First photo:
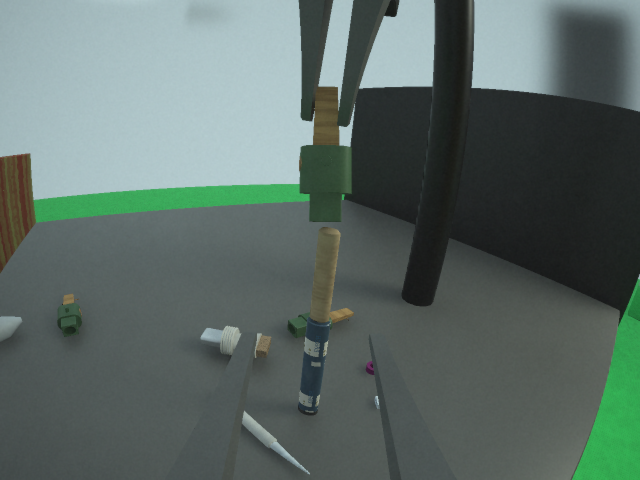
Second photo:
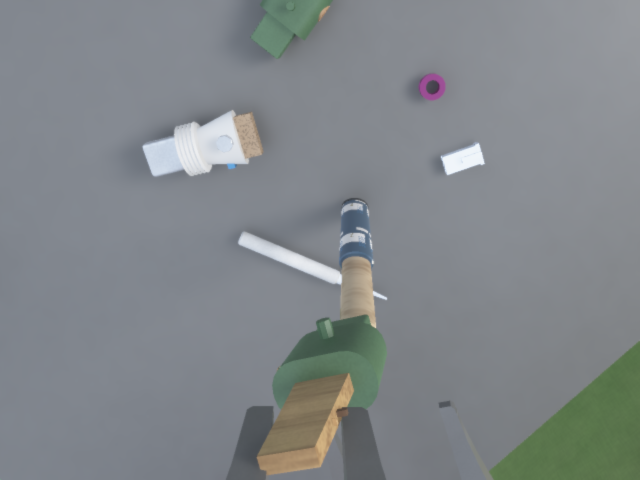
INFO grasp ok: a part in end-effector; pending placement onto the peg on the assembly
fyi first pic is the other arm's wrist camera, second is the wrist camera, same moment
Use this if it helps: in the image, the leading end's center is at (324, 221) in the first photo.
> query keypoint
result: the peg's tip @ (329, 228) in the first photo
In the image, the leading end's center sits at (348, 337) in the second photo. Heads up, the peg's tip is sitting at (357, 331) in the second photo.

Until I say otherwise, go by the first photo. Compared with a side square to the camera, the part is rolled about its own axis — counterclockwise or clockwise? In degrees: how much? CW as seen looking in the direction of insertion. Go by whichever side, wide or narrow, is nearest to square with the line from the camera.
1° counterclockwise
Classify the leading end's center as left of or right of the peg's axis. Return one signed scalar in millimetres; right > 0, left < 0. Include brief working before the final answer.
Leading end at (324, 221), peg at (329, 228)
Gap along the axis ≈ 3.6 mm
Pushed straight on, it lands at (324, 227)
Its miss has a component of 5.8 px left
Scale that way ≈ 1.79 px/mm
Offset = 5.8 / 1.79 = 3.2 mm
Final answer: -3.2
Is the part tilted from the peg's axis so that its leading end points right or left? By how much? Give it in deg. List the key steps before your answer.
Leading end at (324, 221)
50 mm back along its center line: (326, 133)
If it were straight, that would be at (335, 131)
The difference has a component of 8.9 px left
At about 1.84 px/mm, that's 8.9 / 1.84 = 4.8 mm
Its back end leans asin(4.8 / 50) = 6° that way, so its leading end points right
Final answer: 6° right
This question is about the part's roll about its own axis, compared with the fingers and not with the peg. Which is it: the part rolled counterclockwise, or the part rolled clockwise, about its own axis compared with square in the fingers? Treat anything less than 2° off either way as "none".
counterclockwise
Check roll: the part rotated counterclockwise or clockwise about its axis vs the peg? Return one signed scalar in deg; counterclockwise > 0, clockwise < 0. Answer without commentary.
20
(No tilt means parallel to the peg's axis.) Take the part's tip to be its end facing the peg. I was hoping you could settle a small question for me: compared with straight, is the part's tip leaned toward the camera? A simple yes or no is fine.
Yes
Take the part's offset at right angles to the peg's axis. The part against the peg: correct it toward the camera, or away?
toward the camera
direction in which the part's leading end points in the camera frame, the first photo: [-0.02, 1.00, 0.09]
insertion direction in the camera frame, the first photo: [-0.10, 0.94, 0.32]
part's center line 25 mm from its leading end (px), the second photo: (335, 364)
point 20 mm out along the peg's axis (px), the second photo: (358, 364)
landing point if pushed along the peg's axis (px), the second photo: (348, 331)
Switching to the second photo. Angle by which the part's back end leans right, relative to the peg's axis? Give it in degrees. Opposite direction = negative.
-8
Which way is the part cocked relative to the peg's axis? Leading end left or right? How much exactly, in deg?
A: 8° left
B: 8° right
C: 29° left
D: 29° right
B
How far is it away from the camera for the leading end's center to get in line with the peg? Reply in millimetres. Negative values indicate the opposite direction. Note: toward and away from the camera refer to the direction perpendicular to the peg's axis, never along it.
-0.1
